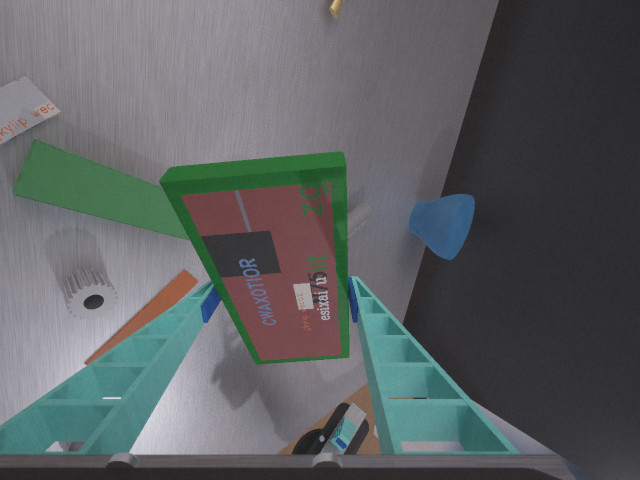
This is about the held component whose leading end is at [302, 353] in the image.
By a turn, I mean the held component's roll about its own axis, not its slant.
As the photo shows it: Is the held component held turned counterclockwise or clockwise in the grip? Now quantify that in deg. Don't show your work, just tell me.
2° counterclockwise
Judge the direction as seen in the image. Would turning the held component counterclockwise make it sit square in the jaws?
No
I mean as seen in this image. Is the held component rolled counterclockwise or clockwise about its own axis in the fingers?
Counterclockwise
